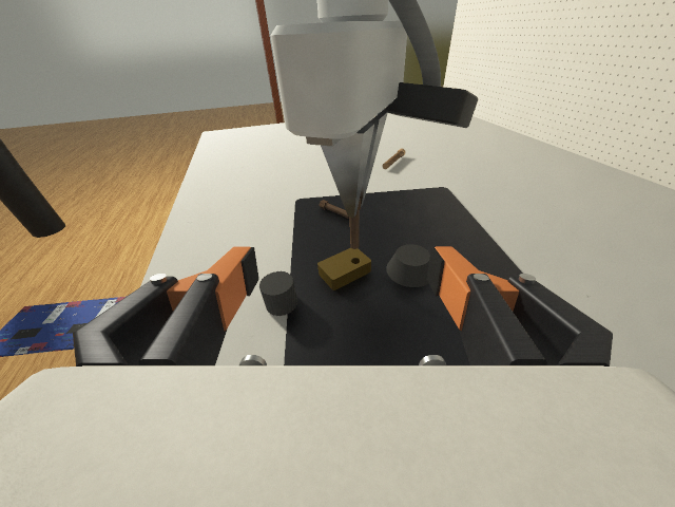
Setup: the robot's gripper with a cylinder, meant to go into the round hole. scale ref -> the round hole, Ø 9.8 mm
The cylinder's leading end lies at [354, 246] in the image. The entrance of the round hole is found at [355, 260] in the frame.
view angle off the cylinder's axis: 52°
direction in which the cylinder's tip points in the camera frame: [0.04, 0.77, 0.64]
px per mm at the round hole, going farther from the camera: 0.6
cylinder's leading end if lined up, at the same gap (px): [355, 247]
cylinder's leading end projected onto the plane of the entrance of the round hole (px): [354, 259]
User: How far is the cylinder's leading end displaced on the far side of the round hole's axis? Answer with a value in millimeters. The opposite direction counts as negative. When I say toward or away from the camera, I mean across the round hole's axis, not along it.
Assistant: 1.3
